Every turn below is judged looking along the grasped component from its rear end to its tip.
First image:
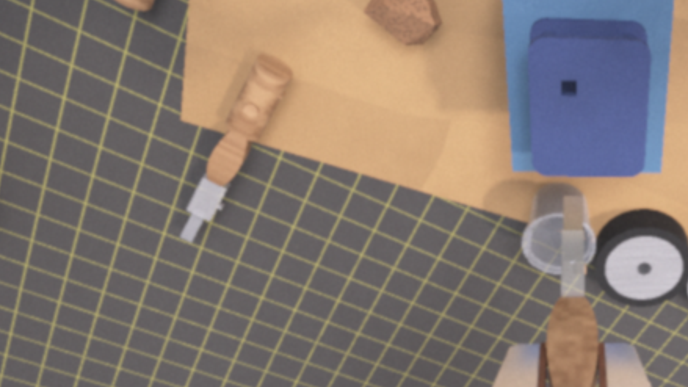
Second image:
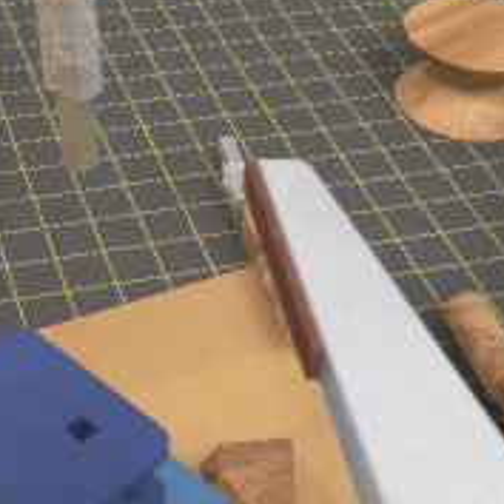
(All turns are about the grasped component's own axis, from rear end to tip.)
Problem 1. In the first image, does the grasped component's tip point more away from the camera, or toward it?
Away

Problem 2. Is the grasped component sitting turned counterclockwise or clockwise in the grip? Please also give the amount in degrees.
0°

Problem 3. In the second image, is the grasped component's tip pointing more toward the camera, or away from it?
Away
